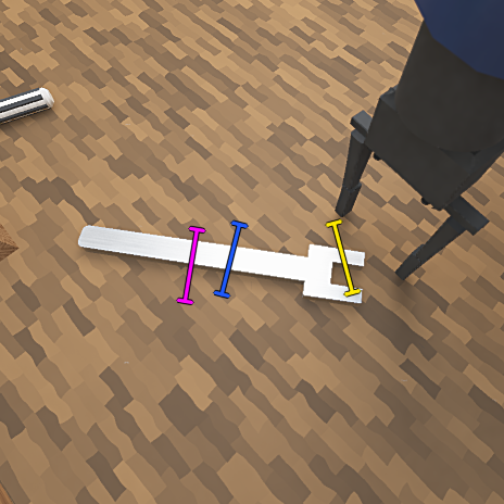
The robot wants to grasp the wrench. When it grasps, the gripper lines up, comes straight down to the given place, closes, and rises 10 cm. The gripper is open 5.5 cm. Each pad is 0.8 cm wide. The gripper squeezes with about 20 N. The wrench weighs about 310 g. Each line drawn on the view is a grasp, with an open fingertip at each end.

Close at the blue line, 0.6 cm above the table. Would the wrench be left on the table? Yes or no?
No
